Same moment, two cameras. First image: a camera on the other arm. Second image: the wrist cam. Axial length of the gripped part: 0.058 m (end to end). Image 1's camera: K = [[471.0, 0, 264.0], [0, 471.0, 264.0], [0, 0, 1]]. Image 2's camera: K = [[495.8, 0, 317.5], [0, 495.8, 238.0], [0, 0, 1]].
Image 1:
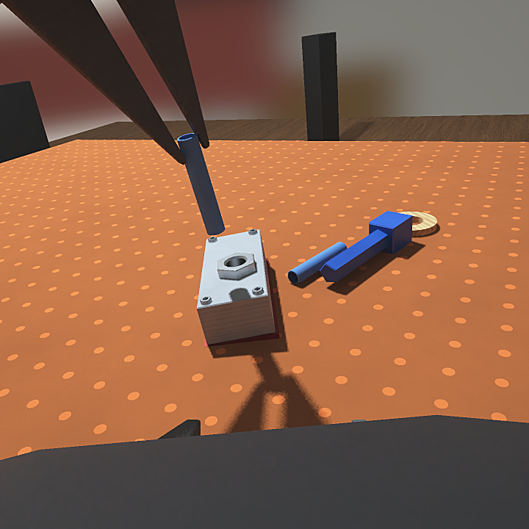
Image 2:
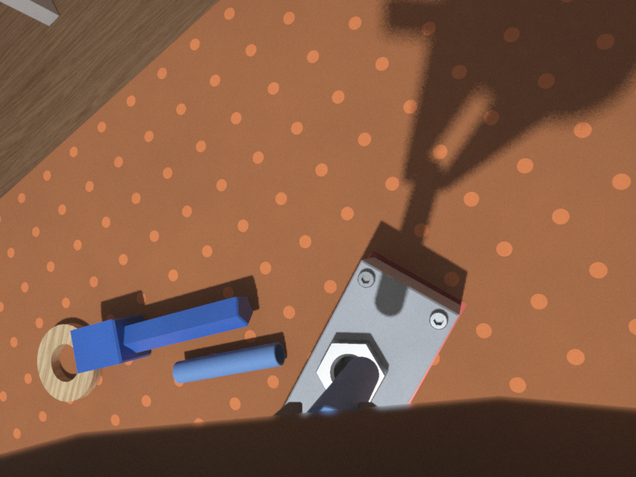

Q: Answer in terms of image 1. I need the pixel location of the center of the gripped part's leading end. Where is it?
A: [216, 230]

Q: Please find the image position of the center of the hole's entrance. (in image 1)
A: [235, 261]

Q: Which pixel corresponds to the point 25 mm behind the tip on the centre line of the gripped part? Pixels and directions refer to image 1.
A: [204, 193]

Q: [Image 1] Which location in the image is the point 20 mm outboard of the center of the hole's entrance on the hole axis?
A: [228, 233]

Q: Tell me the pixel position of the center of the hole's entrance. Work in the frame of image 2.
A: [349, 374]

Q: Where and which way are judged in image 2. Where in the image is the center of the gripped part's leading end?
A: [362, 373]

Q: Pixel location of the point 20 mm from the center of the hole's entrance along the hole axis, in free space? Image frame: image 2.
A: [335, 389]

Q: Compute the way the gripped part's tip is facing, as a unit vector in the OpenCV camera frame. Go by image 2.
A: [0.22, 0.05, 0.97]

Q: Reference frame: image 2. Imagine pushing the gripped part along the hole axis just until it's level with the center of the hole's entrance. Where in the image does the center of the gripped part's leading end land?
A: [378, 354]

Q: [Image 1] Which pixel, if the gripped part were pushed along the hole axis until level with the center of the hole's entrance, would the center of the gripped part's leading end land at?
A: [226, 271]

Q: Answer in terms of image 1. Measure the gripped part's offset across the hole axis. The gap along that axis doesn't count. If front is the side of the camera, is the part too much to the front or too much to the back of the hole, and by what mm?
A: Too much to the front, 12.1 mm.

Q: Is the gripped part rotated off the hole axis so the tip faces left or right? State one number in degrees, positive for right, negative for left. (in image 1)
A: 3.0

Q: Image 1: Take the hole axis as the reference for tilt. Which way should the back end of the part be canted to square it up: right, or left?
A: It should be canted right.

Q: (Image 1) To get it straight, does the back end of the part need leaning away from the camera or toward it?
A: Away from the camera

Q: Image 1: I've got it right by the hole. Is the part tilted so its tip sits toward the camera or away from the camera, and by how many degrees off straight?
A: Tip away from the camera, 4.8°

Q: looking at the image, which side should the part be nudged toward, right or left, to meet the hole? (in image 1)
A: right

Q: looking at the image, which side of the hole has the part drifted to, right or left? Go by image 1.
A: left

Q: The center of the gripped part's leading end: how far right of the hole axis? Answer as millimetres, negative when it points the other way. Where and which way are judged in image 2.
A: 11.2

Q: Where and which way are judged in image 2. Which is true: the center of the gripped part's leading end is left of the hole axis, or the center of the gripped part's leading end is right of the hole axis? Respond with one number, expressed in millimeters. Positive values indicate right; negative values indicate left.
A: 11.2

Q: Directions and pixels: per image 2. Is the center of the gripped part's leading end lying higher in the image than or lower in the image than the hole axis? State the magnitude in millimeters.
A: 8.5 mm higher
